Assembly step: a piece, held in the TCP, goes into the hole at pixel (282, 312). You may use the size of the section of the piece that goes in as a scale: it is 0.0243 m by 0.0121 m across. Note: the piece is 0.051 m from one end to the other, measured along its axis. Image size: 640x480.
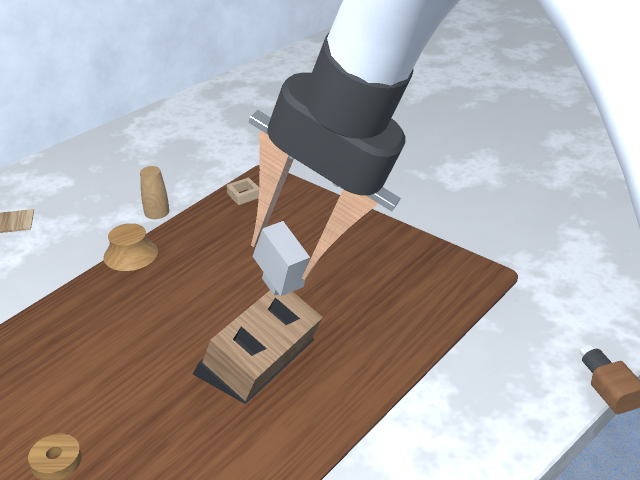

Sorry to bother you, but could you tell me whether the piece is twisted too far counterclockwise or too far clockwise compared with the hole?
Clockwise
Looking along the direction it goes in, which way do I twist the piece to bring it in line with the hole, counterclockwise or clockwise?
Twist it 18.1° counterclockwise.
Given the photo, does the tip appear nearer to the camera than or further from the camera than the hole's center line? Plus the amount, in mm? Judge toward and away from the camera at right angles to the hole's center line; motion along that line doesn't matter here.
7 mm further
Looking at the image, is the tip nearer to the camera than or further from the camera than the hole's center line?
Further
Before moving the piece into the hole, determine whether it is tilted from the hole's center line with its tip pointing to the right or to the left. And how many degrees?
4.7° right
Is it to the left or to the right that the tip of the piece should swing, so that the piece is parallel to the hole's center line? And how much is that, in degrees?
4.7° left
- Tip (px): (274, 284)
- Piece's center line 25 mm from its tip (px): (279, 265)
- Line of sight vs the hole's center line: 37.1°
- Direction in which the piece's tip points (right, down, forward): [-0.20, 0.63, 0.75]
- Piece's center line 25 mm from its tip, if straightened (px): (282, 265)
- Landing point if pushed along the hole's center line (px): (268, 299)
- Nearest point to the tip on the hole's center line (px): (288, 298)
